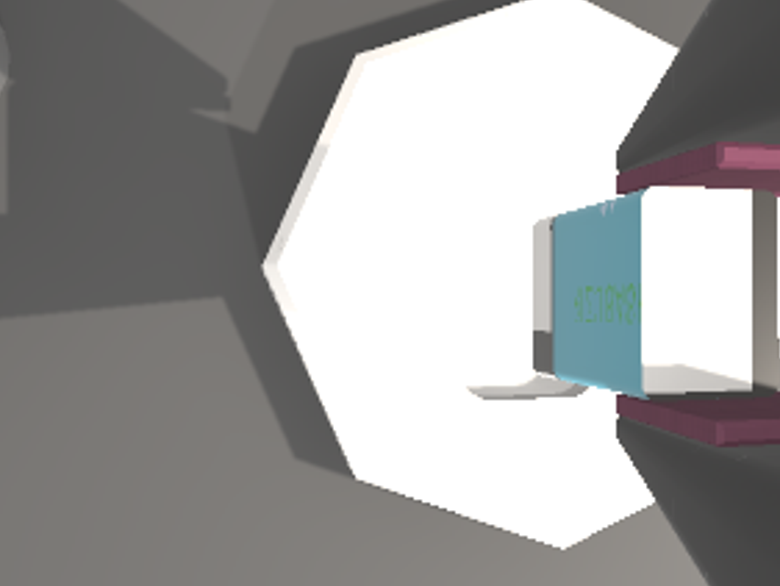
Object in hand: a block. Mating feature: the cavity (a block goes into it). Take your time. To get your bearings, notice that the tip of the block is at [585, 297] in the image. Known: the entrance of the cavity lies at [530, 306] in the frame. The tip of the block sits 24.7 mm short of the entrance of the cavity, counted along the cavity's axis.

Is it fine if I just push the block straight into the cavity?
Yes. It's lined up and straight, so push it straight in.
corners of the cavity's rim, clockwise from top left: [457, 212], [600, 215], [600, 397], [457, 401]
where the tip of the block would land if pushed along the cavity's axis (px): [539, 297]
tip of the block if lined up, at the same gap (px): [575, 307]
